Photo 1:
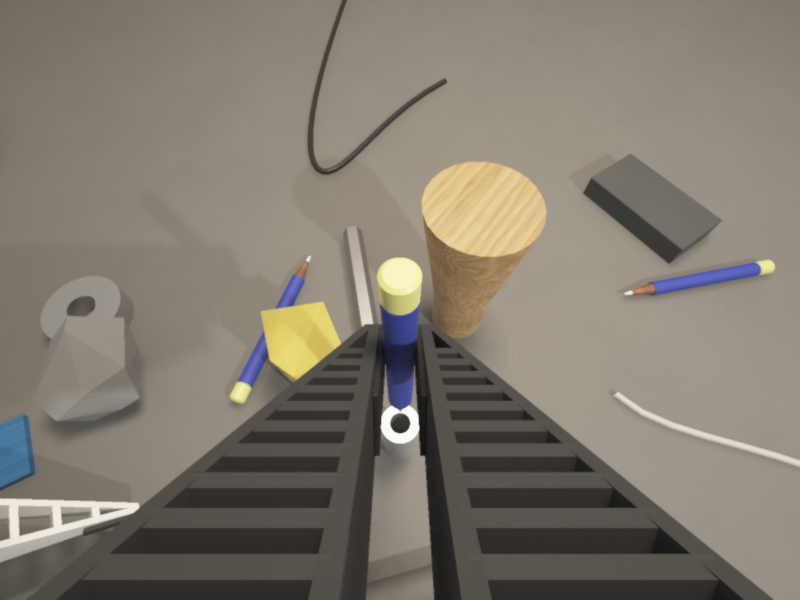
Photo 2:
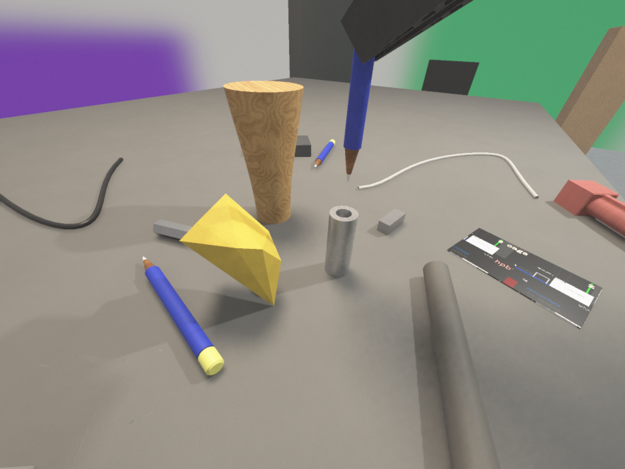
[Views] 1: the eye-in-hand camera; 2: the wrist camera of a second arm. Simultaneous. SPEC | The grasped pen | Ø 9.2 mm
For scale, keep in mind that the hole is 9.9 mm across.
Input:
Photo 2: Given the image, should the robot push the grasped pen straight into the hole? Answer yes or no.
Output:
Yes. It's lined up and straight, so slide it straight in.
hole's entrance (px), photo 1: (400, 423)
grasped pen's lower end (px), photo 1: (400, 411)
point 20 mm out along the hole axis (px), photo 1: (400, 411)
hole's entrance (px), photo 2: (343, 213)
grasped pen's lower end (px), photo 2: (347, 181)
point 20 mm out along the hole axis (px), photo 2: (347, 183)
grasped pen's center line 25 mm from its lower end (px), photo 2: (353, 135)
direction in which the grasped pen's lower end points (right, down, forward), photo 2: [-0.03, 0.79, 0.61]
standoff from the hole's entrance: 21.1 mm
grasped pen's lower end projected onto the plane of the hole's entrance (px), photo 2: (343, 213)
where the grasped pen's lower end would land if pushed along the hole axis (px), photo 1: (400, 423)
